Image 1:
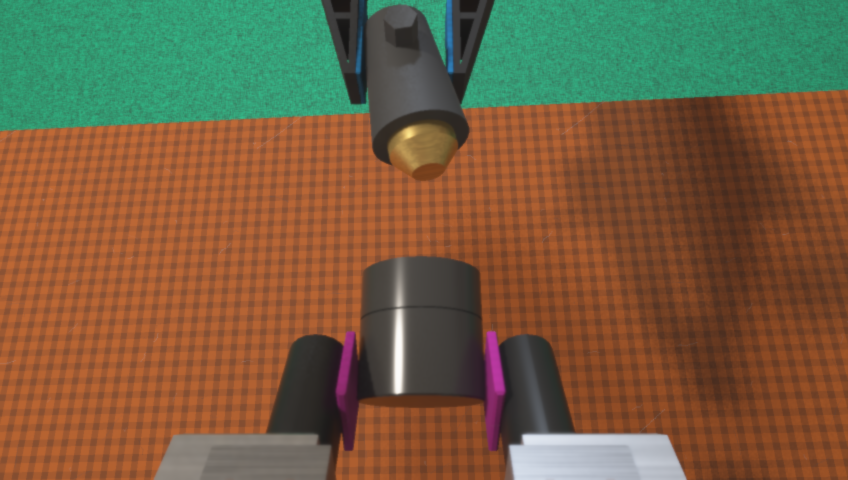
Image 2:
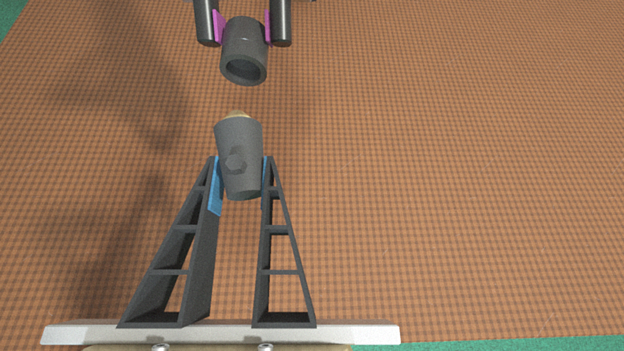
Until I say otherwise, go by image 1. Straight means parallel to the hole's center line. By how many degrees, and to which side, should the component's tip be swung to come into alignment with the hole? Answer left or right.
11 degrees, left
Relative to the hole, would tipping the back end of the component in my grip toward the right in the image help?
Yes
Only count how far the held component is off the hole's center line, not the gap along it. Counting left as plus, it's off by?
-2 mm
